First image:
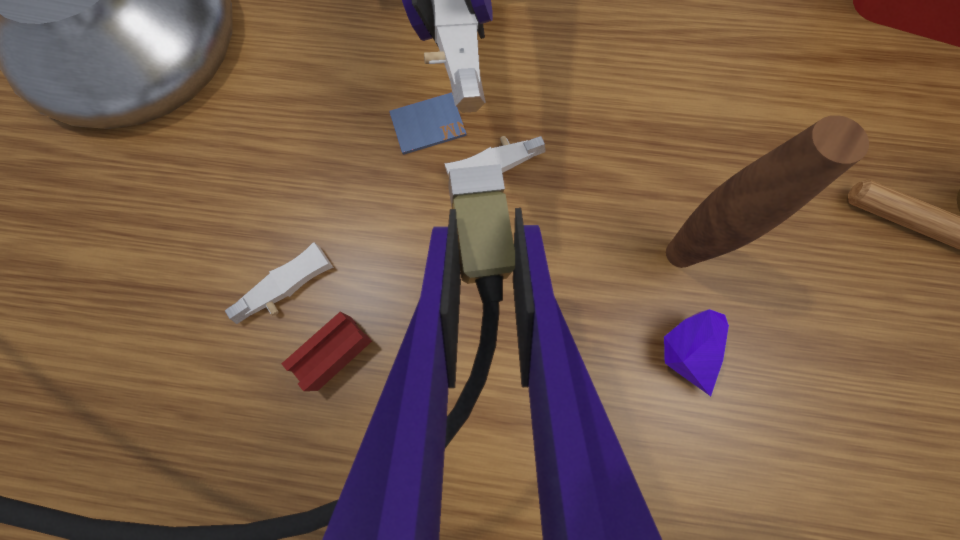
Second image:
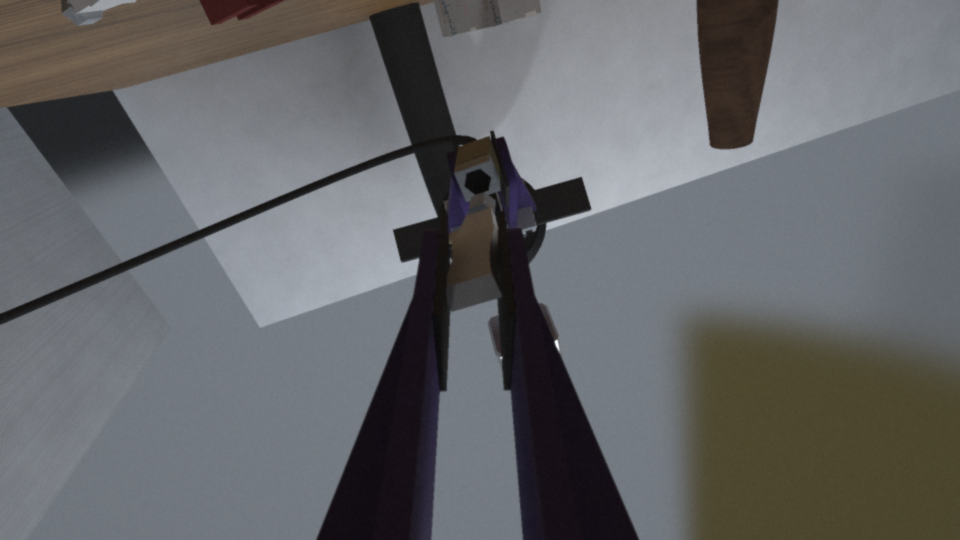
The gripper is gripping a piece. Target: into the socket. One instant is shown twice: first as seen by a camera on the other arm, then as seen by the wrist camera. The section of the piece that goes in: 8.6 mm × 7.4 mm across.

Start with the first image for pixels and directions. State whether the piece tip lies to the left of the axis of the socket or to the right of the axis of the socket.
right

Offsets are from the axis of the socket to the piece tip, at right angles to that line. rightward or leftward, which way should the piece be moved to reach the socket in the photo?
leftward

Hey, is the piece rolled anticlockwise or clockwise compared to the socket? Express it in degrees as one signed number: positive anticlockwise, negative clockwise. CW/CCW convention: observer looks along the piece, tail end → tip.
2.2

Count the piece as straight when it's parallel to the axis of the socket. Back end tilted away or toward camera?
away

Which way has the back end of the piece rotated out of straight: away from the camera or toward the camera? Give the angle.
Away from the camera, 2.7°

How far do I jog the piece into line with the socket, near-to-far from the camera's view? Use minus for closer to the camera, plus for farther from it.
-1.5 mm

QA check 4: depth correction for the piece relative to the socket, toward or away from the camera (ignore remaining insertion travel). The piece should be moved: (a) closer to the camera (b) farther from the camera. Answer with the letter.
a

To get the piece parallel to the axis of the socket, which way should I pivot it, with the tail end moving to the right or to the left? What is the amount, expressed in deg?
right, 2.1°

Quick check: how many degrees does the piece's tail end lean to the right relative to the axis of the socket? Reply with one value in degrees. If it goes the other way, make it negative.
-2.1
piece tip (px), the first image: (470, 104)
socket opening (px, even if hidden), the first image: (473, 175)
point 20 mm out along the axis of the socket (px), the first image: (462, 106)
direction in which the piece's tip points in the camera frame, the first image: [0.18, 0.96, -0.23]
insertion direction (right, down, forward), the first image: [0.15, 0.97, -0.18]
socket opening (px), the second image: (477, 182)
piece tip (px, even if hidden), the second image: (482, 204)
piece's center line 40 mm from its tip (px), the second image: (472, 277)
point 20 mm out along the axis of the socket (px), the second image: (476, 208)
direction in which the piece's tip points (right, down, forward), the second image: [0.06, -0.54, 0.84]
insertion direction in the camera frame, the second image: [0.01, -0.57, 0.82]
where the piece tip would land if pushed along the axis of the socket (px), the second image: (482, 176)
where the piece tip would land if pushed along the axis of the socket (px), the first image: (481, 176)
